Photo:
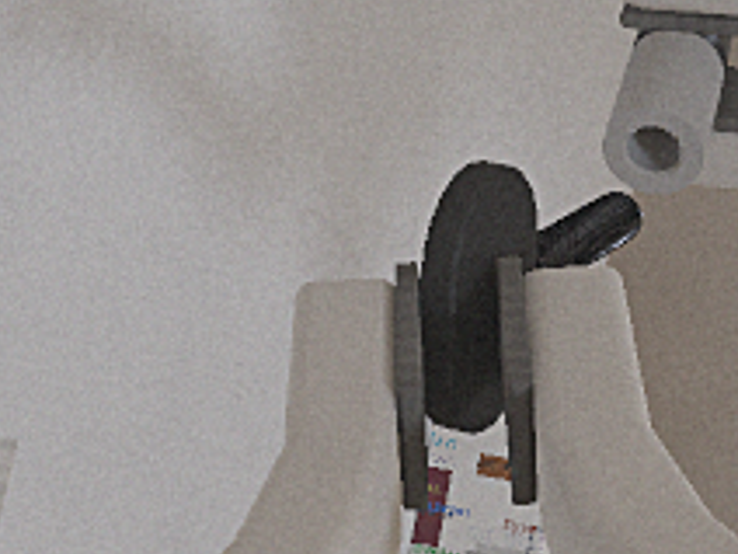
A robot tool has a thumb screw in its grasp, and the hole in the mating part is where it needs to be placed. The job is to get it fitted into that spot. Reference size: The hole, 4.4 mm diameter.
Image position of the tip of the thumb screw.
[619, 216]
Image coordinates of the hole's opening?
[652, 151]
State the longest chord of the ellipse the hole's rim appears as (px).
54
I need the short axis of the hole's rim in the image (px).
44
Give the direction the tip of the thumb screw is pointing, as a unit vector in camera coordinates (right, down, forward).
[0.48, -0.15, 0.86]
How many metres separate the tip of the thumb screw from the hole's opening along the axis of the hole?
0.014 m
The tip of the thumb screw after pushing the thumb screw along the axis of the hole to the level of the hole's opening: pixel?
[649, 113]
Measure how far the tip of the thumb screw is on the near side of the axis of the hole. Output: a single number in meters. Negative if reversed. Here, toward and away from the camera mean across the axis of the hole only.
+0.004
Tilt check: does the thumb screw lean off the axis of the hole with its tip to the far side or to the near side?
Far side
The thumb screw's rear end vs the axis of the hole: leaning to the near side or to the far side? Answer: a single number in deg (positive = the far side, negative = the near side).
-16.2
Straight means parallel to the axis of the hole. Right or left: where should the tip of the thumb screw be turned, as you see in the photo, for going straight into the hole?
left
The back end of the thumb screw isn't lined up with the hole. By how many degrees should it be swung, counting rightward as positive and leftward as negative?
+18.1°
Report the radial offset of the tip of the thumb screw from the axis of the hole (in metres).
0.004
